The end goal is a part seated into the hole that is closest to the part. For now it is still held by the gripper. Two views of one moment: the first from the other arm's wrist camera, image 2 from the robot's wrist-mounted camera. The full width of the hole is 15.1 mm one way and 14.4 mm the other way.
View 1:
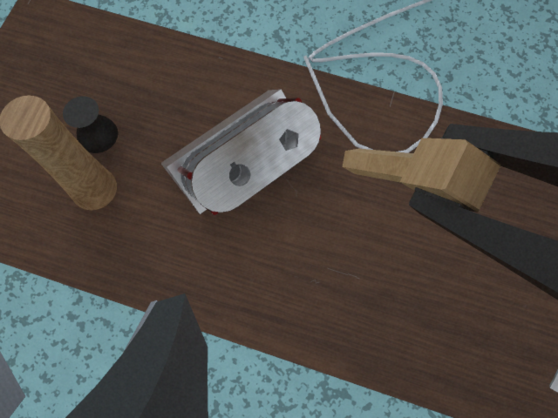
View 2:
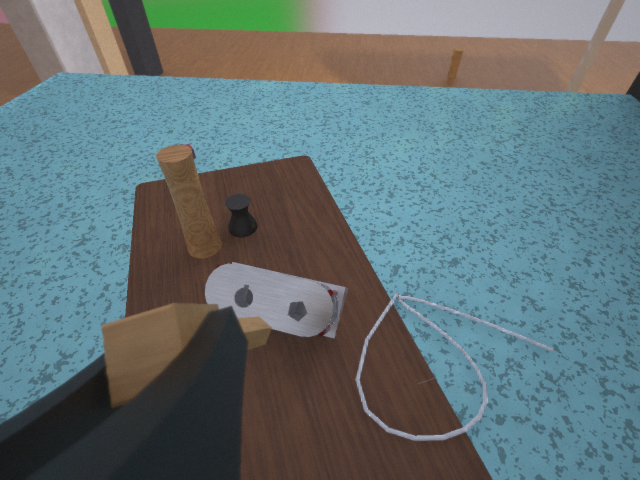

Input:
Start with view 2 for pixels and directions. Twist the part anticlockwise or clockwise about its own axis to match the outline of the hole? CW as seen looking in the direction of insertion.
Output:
Clockwise
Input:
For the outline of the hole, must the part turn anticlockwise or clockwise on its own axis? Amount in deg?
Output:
Clockwise, 28.7°
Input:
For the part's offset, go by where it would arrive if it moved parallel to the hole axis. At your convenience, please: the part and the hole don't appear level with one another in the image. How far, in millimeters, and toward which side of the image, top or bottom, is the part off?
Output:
Toward the bottom, 7.0 mm
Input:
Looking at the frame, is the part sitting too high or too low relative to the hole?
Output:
Too low
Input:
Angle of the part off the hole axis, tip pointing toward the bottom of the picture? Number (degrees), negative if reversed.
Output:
1.9
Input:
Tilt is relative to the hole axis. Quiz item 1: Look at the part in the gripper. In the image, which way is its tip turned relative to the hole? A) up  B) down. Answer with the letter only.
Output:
B
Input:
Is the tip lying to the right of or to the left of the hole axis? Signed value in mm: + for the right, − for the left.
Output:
-1.7
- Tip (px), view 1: (353, 160)
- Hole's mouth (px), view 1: (289, 139)
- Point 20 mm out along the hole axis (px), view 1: (301, 141)
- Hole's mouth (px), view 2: (297, 310)
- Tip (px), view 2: (258, 331)
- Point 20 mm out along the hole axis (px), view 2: (290, 311)
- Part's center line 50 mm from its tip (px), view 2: (214, 340)
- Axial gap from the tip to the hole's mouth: 79.9 mm
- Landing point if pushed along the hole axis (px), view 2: (294, 320)
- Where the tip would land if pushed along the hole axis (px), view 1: (294, 148)
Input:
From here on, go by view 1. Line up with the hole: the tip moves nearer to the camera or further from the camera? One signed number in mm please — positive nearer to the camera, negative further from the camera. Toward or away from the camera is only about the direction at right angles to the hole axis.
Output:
4.9
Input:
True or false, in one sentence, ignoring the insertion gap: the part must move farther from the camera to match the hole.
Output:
False, it must not move farther from the camera.
